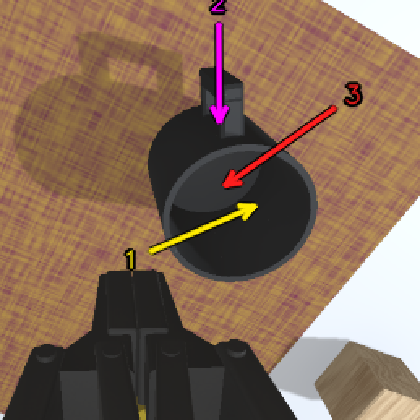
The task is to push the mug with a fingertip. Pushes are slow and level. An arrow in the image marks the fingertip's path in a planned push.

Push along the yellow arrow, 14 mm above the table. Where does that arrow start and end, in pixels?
From [151, 251] to [254, 206]

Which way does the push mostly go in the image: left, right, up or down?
right

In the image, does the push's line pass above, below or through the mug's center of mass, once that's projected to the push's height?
Below it

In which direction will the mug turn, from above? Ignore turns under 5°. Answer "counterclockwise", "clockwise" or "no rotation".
counterclockwise
